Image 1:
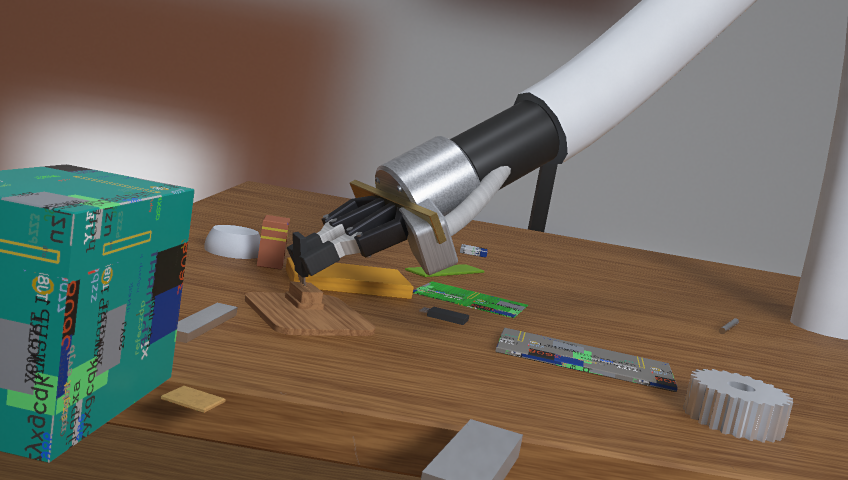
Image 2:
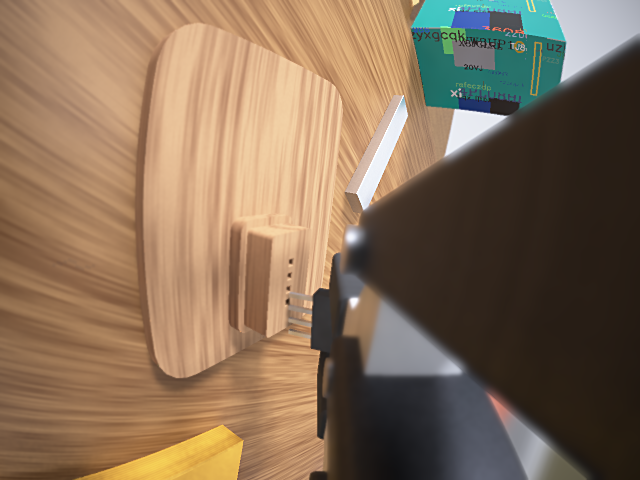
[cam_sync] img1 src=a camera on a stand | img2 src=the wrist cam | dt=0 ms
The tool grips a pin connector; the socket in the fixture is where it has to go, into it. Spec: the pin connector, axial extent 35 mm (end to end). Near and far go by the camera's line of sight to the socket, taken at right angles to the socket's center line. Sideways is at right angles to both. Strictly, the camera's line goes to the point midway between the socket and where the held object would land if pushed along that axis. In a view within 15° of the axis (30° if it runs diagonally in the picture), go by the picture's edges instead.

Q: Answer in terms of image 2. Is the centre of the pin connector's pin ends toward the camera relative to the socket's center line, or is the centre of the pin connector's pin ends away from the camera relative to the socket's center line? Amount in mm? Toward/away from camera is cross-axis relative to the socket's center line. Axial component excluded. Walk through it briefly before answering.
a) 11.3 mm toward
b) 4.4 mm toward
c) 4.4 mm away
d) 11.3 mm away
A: Image 2: tip at (289, 313), socket at (289, 282)
Image 1: tip at (302, 282), socket at (306, 287)
Let g be the gap along the axis, d the offset away from image 2's camera, and s the offset downward in image 2
s ≈ 7.0 mm
In image 2 it looks 2.7 mm out along the axis: 0.84 g + 0.54 d - 0.03 s = 2.7
In image 1 it looks -3.4 mm across the axis (right is positive): -0.99 d + 0.13 s = -3.4
Solving: g = 0.7 mm, d = 4.4 mm
So: c

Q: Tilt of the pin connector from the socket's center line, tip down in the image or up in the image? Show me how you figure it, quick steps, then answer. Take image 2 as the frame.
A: Tip at (289, 313)
10 mm back along its center line: (327, 321)
If it were straight, that would be at (322, 327)
The difference has a component of 7.2 px up in the image
At about 4.13 px/mm, that's 7.2 / 4.13 = 1.7 mm
Its back end leans asin(1.7 / 10) = 10° that way, so its tip points down in the image
So: down

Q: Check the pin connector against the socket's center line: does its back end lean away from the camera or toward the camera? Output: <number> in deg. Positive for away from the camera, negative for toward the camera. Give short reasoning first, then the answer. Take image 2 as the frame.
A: Tip at (289, 313)
10 mm back along its center line: (327, 321)
If it were straight, that would be at (322, 327)
The difference has a component of 2.9 px away from the camera
At about 1.69 px/mm, that's 2.9 / 1.69 = 1.7 mm
Its back end leans asin(1.7 / 10) = 10° that way, so its tip points toward the camera
So: 10
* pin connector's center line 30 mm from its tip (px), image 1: (299, 241)
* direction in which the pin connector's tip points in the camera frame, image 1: [0.01, 0.94, 0.33]
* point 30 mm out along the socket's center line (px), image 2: (407, 324)
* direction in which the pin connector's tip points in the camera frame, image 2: [-0.95, -0.12, 0.30]
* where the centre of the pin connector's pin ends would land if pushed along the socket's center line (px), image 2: (287, 312)
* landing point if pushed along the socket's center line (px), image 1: (301, 283)

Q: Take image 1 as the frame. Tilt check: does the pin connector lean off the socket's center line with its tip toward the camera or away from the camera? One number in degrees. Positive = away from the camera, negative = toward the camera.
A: 9

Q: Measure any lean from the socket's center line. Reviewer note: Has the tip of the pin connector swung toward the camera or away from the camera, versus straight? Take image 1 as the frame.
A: The tip has swung 9° away from the camera.
